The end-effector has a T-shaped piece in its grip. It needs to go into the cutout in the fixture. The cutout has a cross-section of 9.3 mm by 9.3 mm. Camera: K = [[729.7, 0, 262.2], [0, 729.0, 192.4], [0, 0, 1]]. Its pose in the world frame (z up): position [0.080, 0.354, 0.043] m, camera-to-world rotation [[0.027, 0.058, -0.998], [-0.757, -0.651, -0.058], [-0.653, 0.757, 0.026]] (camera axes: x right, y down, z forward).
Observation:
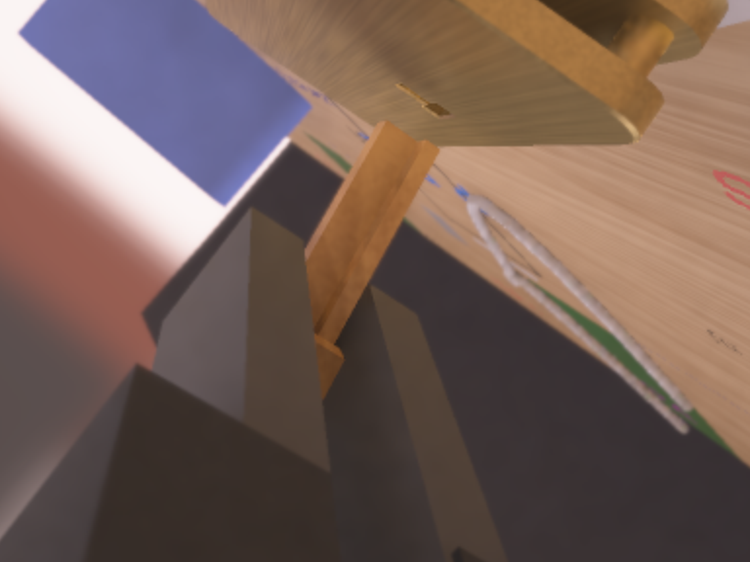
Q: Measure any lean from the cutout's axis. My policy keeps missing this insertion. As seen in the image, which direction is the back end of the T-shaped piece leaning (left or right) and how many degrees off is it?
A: Right, 4 degrees
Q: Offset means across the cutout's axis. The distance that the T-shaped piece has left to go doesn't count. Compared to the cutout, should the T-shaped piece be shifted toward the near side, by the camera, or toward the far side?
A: Toward the far side, 6.4 mm.
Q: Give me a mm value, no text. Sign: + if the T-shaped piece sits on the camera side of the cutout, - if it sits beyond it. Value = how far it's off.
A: 6.4
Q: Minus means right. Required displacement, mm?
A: 0.8 mm
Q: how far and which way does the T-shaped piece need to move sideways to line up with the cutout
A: 0.8 mm left
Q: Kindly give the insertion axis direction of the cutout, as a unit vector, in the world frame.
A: [0.00, 0.12, -0.99]
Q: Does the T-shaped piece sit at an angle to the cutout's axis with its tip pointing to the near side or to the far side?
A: far side
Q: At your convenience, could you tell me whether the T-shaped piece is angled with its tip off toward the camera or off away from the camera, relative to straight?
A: Away
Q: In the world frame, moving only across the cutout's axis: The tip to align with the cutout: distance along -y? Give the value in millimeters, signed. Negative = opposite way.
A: 0.3
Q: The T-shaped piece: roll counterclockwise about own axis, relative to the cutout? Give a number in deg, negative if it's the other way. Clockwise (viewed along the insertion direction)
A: -9
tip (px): (404, 137)
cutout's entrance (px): (422, 101)
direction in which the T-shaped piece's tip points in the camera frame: [0.50, -0.84, 0.20]
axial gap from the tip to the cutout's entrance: 7.4 mm
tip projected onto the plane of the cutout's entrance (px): (431, 97)
